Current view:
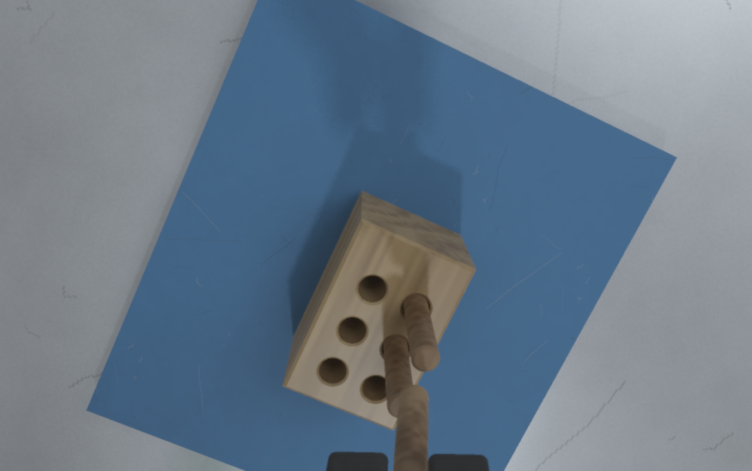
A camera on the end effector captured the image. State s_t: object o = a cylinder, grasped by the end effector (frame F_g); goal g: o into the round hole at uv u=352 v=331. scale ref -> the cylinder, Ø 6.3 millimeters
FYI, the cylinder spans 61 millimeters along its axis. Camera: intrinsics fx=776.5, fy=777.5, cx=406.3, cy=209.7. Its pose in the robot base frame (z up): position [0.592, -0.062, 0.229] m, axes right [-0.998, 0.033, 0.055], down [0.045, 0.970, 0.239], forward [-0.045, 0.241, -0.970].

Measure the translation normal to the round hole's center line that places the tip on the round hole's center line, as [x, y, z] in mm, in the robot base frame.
[13.4, -0.9, 0.0]

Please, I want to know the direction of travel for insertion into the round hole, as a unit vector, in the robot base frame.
[0.00, 0.00, -1.00]

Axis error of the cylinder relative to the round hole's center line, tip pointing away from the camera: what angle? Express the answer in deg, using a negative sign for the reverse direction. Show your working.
Tip at (413, 395)
20 mm back along its center line: (411, 452)
If it were straight, that would be at (420, 446)
The difference has a component of 5.9 px further from the camera
At about 4.79 px/mm, that's 5.9 / 4.79 = 1.2 mm
Its rear end leans asin(1.2 / 20) = 3° that way, so its tip points nearer to the camera
So: -3

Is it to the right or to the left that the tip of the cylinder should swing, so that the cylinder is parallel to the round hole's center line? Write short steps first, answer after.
Tip at (413, 395)
20 mm back along its center line: (411, 452)
If it were straight, that would be at (420, 446)
The difference has a component of 9.5 px to the left
At about 5.33 px/mm, that's 9.5 / 5.33 = 1.8 mm
Its rear end leans asin(1.8 / 20) = 5° that way, so its tip points to the right
So: left

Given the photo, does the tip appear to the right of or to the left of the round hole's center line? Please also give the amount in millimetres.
right, 13.4 mm

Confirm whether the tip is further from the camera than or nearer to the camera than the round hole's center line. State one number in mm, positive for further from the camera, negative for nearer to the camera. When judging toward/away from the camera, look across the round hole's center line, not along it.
0.9
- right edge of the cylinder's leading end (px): (425, 395)
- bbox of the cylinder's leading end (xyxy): [402, 385, 425, 406]
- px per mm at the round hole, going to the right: 3.9
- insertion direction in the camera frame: [-0.05, -0.24, 0.97]
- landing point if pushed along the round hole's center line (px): (405, 331)
